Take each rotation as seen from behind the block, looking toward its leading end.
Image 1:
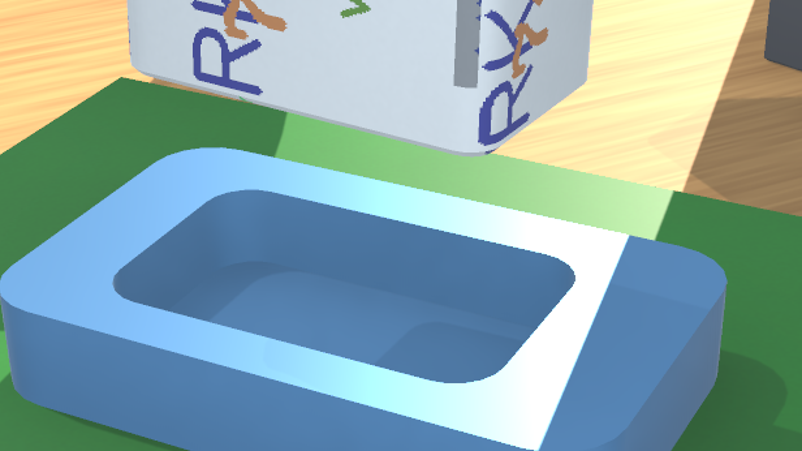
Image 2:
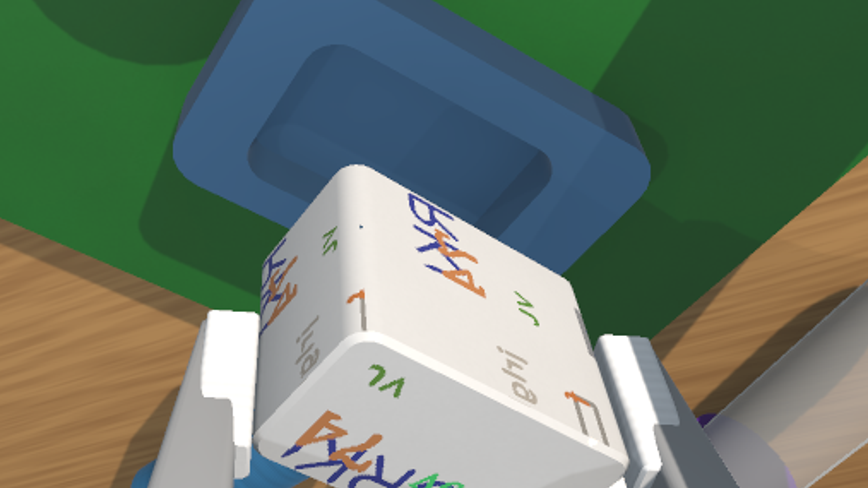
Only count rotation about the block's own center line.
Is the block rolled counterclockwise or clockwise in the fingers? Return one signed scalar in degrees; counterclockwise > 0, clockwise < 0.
-29.0
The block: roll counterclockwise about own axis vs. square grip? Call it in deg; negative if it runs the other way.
-29.0
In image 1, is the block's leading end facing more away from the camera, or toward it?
Away
